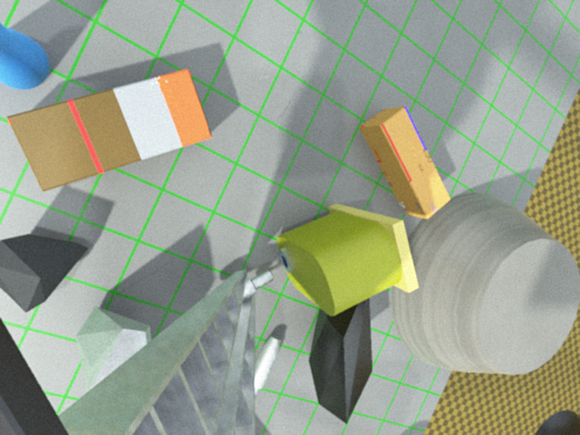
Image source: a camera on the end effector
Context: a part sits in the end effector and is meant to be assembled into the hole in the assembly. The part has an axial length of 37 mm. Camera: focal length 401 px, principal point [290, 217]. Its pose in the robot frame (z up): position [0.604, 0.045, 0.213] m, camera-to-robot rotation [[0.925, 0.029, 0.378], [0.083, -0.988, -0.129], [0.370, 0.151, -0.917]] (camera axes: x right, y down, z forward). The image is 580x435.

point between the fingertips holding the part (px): [245, 284]
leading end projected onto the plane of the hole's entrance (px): [286, 267]

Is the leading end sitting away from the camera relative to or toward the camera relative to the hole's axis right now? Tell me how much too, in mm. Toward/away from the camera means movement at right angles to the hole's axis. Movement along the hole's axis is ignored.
1.4 mm away

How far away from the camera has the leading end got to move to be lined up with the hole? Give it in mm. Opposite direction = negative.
-1.4

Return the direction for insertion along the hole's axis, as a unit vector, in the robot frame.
[0.92, 0.39, 0.00]

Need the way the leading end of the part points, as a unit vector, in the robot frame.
[0.90, 0.44, -0.08]

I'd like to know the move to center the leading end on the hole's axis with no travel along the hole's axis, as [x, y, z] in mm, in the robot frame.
[-1.3, 3.2, 0.1]
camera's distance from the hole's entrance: 19.1 cm
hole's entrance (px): [284, 261]

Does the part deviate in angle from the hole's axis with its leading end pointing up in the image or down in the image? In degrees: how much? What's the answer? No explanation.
5° up
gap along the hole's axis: 7.9 mm

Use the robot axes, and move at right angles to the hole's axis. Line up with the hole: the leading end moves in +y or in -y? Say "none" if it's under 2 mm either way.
+y
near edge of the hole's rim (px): [286, 260]
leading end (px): [271, 274]
